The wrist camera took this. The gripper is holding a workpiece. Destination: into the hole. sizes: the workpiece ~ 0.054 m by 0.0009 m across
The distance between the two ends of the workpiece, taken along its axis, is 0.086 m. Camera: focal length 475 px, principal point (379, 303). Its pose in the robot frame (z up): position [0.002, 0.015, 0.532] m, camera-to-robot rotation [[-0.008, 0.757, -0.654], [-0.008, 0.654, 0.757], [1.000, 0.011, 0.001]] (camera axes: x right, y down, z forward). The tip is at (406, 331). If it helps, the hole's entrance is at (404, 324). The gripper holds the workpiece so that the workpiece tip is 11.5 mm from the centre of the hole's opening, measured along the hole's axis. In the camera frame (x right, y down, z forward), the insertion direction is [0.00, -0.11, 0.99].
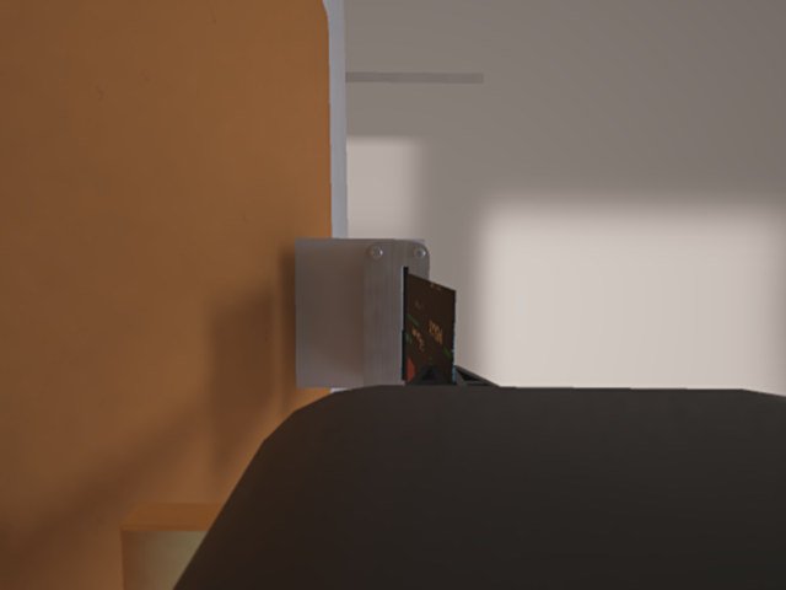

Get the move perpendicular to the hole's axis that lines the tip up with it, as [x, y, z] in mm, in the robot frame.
[-1.1, -1.2, -0.4]

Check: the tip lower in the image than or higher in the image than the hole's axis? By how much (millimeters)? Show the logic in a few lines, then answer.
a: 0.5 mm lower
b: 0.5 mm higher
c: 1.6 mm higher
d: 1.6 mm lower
Tip at (406, 331), hole at (404, 324)
Gap along the axis ≈ 11.5 mm
Pushed straight in, it lands at (405, 327)
Its miss has a component of 3.3 px toward the bottom of the picture
Scale that way ≈ 2.05 px/mm
Offset = 3.3 / 2.05 = 1.6 mm
Final answer: d

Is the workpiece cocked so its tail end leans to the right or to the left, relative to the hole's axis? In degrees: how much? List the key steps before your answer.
Tip at (406, 331)
50 mm back along its center line: (427, 356)
If it were straight, that would be at (414, 355)
The difference has a component of 12.8 px to the right
At about 2.82 px/mm, that's 12.8 / 2.82 = 4.5 mm
Its tail end leans asin(4.5 / 50) = 5° that way, so its tip points to the left
Final answer: Right, 5°

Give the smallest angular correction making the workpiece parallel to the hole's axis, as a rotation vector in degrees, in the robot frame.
[4, 4, 0]
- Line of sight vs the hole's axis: 9°
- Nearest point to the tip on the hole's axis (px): (406, 328)
